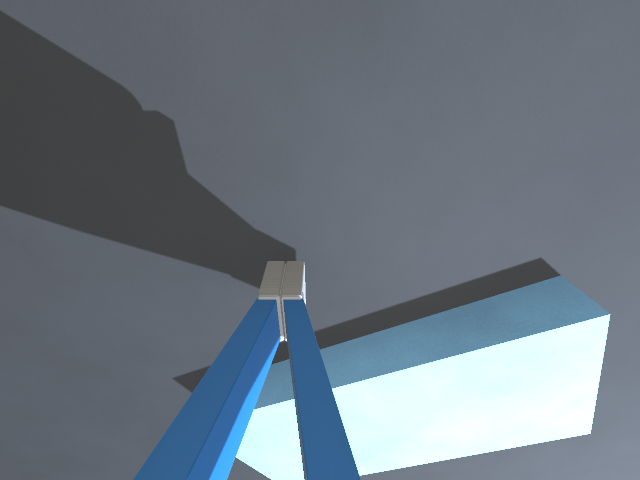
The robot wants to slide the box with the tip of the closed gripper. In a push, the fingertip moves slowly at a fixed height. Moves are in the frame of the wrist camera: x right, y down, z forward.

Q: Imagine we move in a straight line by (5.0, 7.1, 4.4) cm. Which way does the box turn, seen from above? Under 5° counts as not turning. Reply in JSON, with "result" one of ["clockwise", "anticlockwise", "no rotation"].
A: {"result": "no rotation"}
